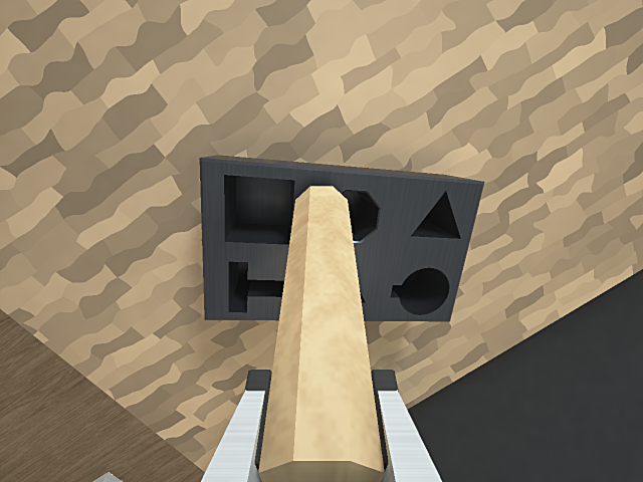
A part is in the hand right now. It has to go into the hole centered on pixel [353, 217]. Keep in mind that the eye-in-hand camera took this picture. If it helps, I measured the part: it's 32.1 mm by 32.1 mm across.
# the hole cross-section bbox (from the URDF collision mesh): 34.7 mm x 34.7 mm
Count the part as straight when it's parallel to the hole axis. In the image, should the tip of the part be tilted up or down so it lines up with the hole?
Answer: down
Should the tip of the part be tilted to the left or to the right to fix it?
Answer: The tip should be tilted to the left.
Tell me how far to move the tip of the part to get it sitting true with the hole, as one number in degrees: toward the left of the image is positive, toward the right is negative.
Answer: 7°
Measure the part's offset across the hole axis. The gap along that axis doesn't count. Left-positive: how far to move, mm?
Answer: -23.4 mm
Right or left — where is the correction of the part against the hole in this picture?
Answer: Right
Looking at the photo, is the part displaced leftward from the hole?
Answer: Yes
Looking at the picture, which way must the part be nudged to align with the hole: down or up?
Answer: Down
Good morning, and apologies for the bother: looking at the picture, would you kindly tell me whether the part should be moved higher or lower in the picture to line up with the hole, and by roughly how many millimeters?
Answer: Lower, by 8.4 mm
